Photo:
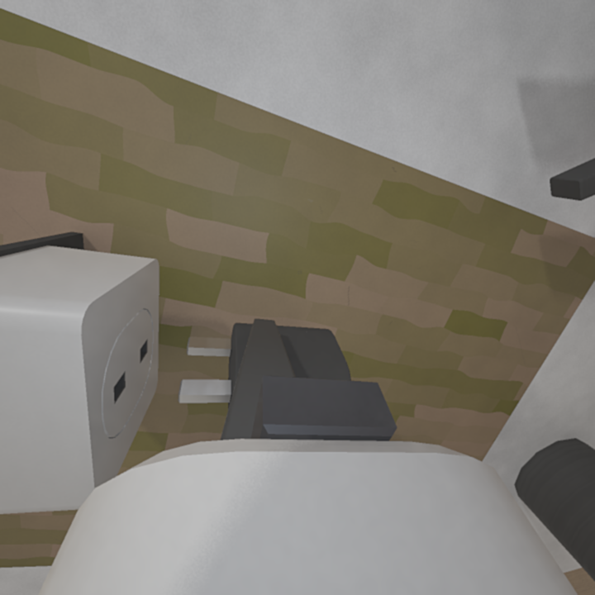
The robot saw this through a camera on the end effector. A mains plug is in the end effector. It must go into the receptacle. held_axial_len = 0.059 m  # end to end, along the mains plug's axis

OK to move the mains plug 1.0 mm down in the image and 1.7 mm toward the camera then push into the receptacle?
No. Tilt the mains plug's back end 3.9° toward the camera, pivoting on its leading end. Roll it 13.6° clockwise, as seen from its back end. Then make that move, and guide it straight in.

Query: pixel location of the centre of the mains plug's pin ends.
(184, 366)

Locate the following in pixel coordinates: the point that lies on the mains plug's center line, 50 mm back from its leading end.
(312, 369)

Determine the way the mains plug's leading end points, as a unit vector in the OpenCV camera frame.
[-0.95, -0.09, -0.29]

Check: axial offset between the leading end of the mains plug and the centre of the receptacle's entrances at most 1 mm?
No

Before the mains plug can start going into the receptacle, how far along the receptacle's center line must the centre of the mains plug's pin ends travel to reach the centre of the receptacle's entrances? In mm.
16.2 mm

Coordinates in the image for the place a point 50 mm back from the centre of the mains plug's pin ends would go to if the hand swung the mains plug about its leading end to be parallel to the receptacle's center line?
(315, 372)

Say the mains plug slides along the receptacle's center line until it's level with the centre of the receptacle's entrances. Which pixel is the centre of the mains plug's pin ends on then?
(135, 364)

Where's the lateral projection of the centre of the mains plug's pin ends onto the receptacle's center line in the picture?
(182, 369)

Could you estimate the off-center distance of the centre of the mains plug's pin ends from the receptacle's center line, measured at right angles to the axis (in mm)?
2.0 mm
